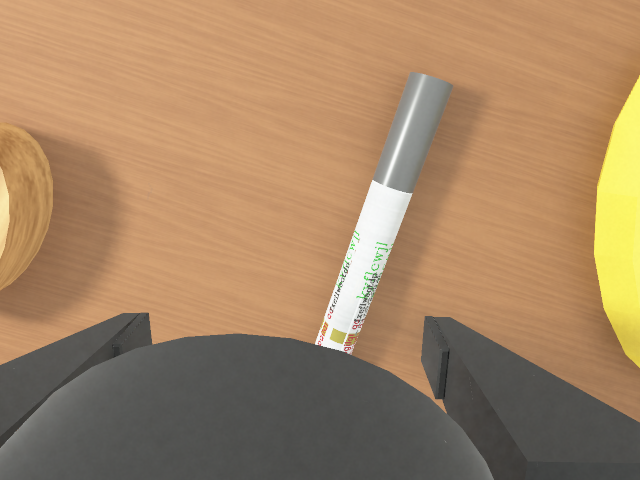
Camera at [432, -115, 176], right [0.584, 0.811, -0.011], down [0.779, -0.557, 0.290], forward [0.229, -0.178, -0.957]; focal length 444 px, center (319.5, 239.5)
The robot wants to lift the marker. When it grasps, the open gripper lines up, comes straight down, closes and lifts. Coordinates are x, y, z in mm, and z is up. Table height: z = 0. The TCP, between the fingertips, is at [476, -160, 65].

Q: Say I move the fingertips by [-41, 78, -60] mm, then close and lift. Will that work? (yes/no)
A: no

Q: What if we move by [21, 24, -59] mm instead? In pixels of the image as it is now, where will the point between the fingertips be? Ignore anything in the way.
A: [375, 272]
